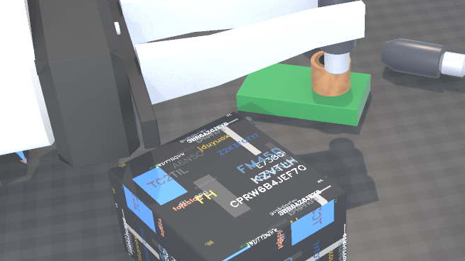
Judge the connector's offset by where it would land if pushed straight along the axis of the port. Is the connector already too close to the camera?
Yes

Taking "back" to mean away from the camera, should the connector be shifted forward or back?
back

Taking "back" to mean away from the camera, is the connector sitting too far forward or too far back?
too far forward

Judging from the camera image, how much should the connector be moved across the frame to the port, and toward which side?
2.9 mm toward the left
